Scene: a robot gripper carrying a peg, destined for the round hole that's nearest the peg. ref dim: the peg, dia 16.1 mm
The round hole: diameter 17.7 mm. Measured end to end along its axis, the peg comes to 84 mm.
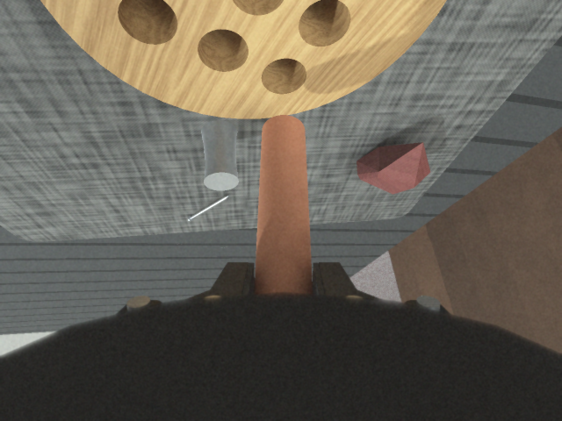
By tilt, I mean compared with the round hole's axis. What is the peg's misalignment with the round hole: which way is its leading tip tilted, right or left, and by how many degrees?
Right, 5 degrees
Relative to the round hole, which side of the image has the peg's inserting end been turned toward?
Right
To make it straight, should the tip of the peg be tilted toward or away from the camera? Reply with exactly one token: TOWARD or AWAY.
TOWARD
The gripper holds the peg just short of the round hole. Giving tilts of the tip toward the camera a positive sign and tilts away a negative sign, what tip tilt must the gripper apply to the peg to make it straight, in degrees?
+8°
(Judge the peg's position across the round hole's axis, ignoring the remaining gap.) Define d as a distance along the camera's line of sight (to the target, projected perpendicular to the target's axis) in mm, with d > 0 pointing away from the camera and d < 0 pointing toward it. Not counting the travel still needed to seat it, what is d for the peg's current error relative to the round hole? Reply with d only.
5
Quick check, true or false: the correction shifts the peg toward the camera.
True
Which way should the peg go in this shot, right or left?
It should go right.
